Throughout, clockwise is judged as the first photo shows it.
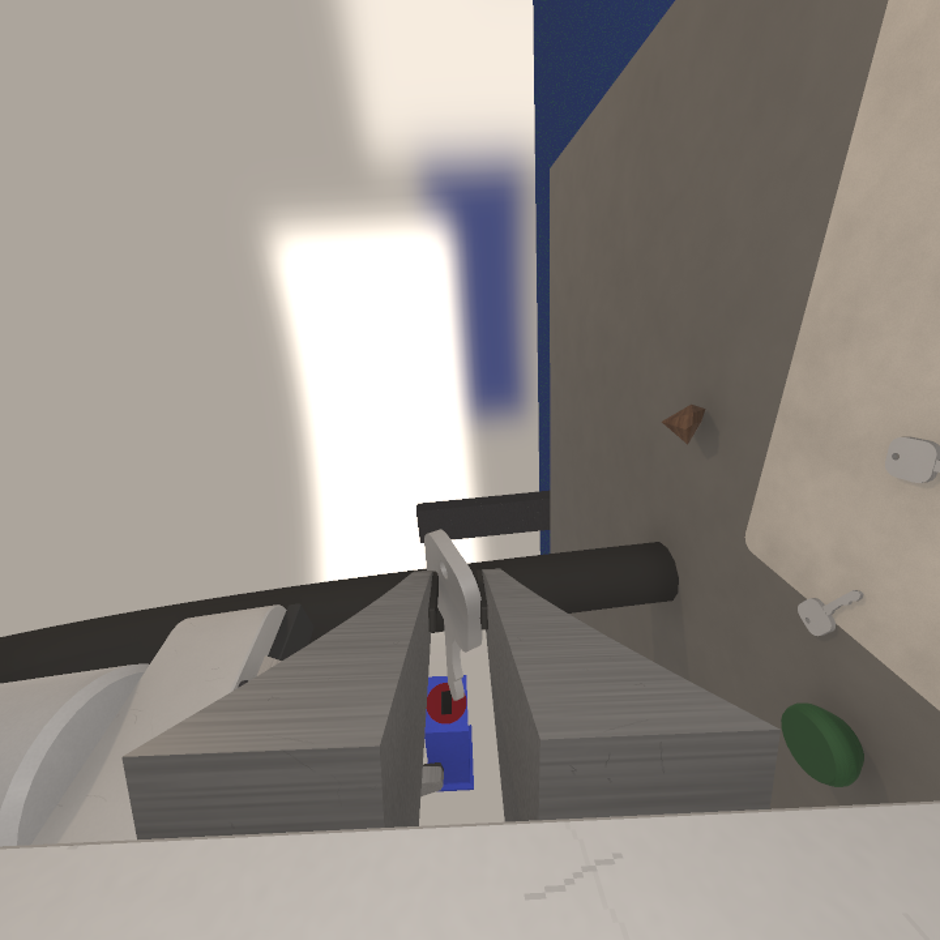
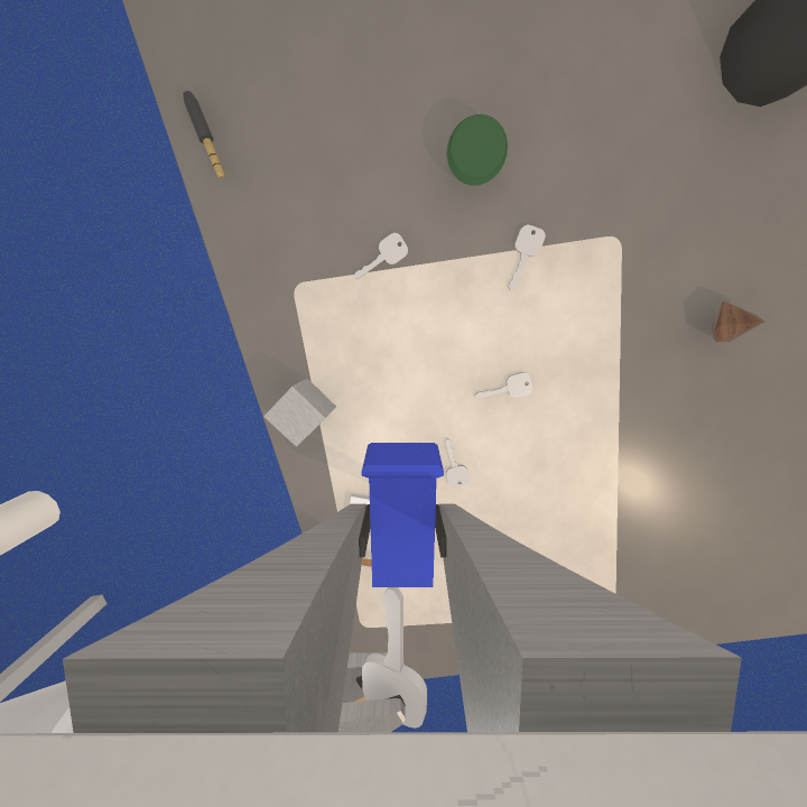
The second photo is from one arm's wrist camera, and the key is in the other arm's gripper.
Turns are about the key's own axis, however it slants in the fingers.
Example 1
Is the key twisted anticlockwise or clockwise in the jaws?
anticlockwise

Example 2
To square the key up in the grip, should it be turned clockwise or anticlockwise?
clockwise

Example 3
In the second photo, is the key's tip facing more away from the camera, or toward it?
toward
